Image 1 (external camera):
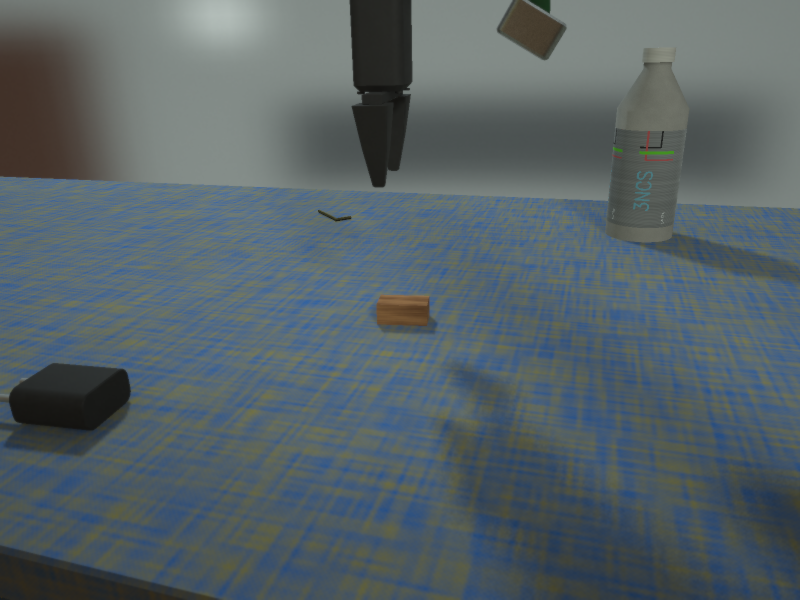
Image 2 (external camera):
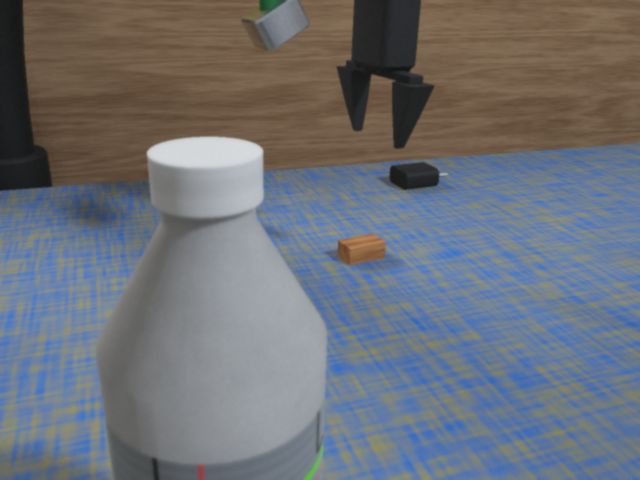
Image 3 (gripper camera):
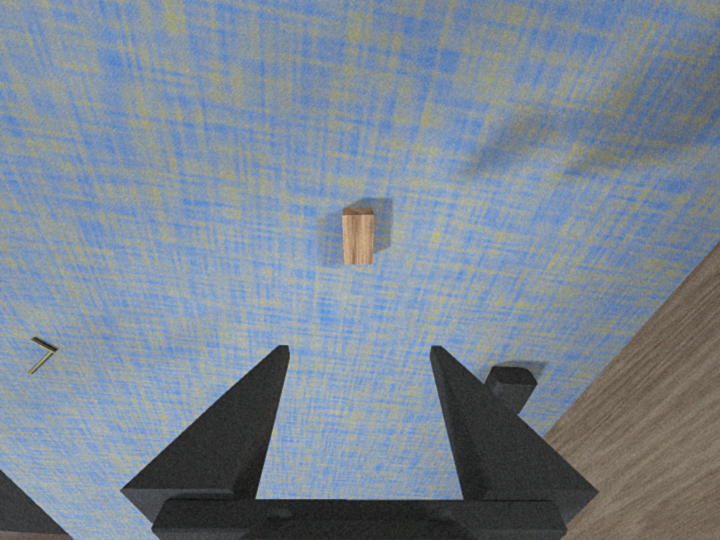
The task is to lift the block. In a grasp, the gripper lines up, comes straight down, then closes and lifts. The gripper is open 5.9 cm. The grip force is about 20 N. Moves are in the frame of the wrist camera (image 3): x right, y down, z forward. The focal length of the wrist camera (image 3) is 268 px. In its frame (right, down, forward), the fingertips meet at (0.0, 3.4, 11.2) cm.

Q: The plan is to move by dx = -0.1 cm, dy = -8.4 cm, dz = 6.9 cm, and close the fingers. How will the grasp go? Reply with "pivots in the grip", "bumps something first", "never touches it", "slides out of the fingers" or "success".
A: never touches it

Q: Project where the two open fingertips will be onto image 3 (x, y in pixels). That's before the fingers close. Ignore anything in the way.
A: (314, 195) and (401, 196)

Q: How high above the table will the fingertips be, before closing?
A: 0.4 cm
